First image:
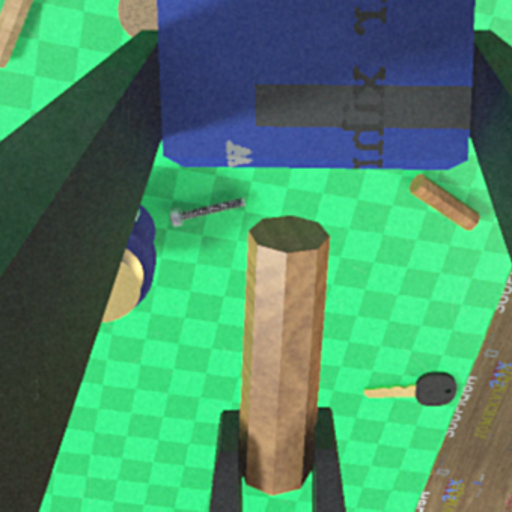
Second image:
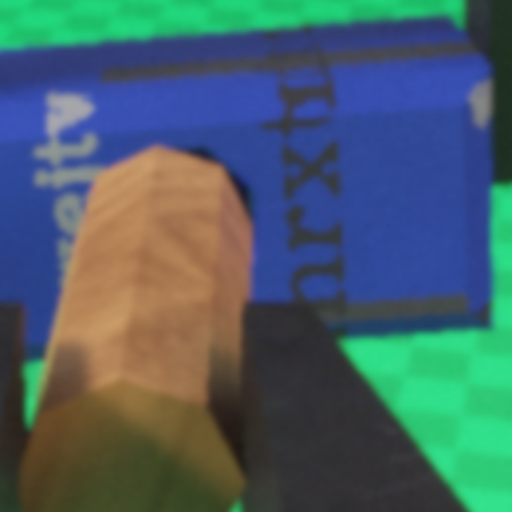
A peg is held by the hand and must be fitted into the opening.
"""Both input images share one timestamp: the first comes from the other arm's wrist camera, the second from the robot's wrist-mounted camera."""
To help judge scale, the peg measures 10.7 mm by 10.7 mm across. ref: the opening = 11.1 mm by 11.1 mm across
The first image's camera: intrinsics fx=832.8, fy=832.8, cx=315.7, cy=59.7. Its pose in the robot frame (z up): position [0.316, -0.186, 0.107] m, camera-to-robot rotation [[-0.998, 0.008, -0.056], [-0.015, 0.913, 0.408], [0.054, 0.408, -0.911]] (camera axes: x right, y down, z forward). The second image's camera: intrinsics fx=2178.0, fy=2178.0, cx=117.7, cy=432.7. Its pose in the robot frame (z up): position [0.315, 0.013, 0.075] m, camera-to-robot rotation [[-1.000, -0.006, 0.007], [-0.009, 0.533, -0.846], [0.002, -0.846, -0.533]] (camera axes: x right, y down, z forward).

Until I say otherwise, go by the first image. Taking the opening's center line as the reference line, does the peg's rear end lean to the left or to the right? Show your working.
Tip at (289, 233)
30 mm back along its center line: (278, 413)
If it were straight, that would be at (289, 420)
The difference has a component of 11.4 px to the left
At about 6.67 px/mm, that's 11.4 / 6.67 = 1.7 mm
Its rear end leans asin(1.7 / 30) = 3° that way, so its tip points to the right
So: Left
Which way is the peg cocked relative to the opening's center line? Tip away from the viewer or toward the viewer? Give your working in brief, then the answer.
Tip at (289, 233)
30 mm back along its center line: (278, 413)
If it were straight, that would be at (289, 420)
The difference has a component of 7.0 px away from the viewer
At about 4.23 px/mm, that's 7.0 / 4.23 = 1.7 mm
Its rear end leans asin(1.7 / 30) = 3° that way, so its tip points toward the viewer
So: Toward
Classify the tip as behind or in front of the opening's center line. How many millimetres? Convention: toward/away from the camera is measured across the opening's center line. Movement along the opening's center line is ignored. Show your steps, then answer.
The first image: tip at (289, 233), opening at (296, 150)
The second image: tip at (164, 230), opening at (177, 228)
Let g be the gap along the axis, d the offset away from the first image's camera, and s the offset to the right in the first image
s ≈ -1.0 mm
In the first image it looks 11.6 mm out along the axis: 0.95 g - 0.32 d = 11.6
In the second image it looks 0.1 mm out along the axis: 0.26 g + 0.96 d + 0.05 s = 0.1
Solving: g = 11.2 mm, d = -2.9 mm
So: In front, 2.9 mm
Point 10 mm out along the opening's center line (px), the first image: (296, 216)
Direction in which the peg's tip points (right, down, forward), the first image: [0.06, -0.96, -0.27]
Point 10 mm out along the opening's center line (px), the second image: (179, 268)
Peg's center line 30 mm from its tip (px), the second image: (139, 409)
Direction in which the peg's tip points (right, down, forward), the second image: [0.06, -0.40, 0.91]
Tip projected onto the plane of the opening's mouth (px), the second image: (162, 188)
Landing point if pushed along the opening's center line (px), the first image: (289, 157)
